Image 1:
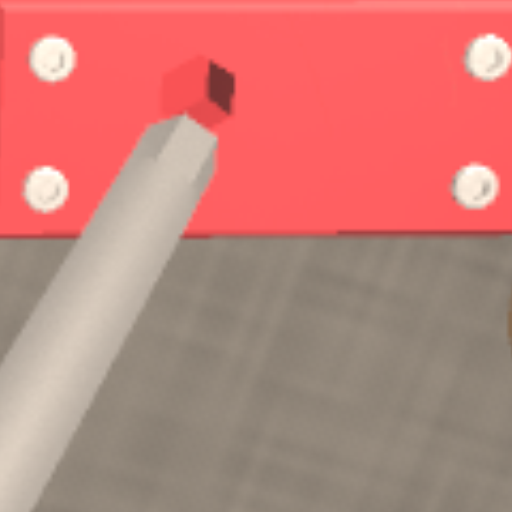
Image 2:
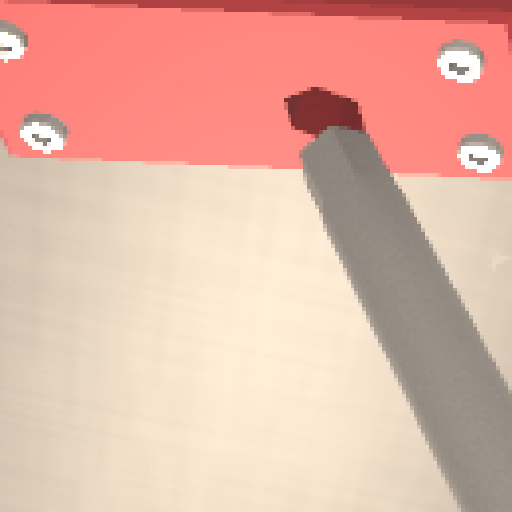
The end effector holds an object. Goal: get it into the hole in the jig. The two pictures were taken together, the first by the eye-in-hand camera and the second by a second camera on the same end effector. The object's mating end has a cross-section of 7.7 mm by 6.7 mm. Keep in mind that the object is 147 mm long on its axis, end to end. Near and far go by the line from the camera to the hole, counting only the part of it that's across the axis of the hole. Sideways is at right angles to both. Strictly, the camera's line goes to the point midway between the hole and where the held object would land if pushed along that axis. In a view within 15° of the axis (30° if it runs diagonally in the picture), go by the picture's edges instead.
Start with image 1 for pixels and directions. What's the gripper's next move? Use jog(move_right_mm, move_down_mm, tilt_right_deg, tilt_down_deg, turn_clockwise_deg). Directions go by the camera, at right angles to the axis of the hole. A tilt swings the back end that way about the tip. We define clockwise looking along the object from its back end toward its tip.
jog(3.4, -3.3, 28, -15, -1)
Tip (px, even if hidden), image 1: (182, 147)
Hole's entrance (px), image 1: (197, 96)
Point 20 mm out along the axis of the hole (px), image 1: (257, 142)
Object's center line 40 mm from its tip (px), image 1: (55, 366)
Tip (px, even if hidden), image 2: (336, 157)
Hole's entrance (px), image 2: (324, 115)
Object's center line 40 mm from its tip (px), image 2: (461, 401)
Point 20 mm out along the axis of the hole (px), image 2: (281, 277)
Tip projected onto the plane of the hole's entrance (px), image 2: (353, 94)
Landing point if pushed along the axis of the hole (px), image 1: (161, 128)
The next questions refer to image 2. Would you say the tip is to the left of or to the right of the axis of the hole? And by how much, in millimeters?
Right, 2 mm
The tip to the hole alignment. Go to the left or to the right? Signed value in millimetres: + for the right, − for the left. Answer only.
-2
